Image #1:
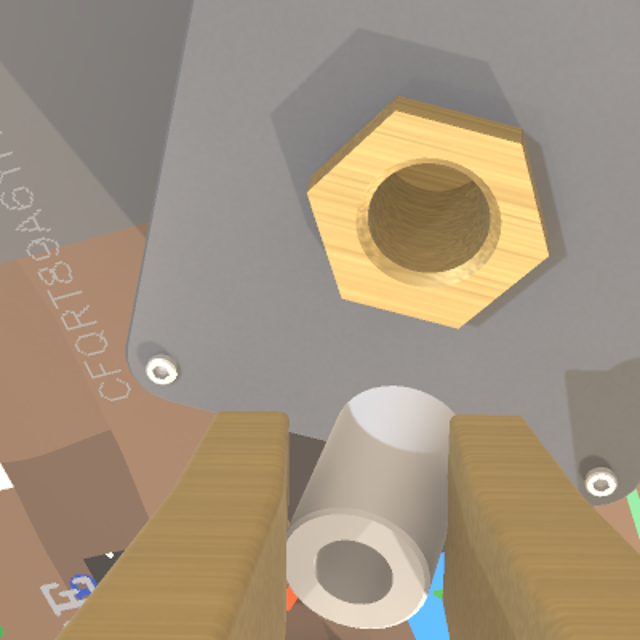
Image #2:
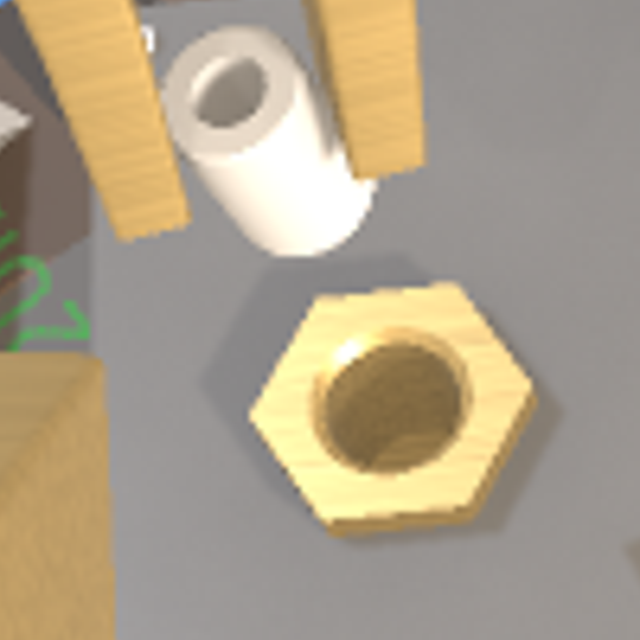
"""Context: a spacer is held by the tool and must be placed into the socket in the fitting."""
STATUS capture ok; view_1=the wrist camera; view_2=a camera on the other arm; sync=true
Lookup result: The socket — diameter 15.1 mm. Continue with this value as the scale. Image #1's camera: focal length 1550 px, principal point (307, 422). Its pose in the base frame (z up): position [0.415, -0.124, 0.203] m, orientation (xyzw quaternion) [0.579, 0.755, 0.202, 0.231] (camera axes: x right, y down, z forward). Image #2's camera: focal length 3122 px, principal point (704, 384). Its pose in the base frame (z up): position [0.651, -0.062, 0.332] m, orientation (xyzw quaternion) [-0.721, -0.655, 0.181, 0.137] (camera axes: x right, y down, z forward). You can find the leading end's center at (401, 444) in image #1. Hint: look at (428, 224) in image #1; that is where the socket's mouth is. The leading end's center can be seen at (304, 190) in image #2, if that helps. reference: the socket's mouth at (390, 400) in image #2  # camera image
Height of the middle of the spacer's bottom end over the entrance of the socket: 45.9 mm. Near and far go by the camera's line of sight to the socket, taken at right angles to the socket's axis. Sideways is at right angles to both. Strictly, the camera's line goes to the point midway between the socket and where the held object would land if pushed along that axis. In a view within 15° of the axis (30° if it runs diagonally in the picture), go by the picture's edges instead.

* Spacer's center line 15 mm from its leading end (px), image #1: (365, 538)
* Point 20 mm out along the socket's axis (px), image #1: (418, 308)
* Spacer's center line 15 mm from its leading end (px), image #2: (248, 117)
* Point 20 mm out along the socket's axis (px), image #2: (356, 315)
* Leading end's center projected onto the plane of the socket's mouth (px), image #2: (389, 401)
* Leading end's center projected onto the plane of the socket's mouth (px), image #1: (426, 224)
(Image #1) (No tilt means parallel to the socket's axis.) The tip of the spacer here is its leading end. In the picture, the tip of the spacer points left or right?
right
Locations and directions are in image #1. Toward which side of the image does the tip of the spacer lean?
Right
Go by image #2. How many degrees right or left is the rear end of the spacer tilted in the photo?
9° left.
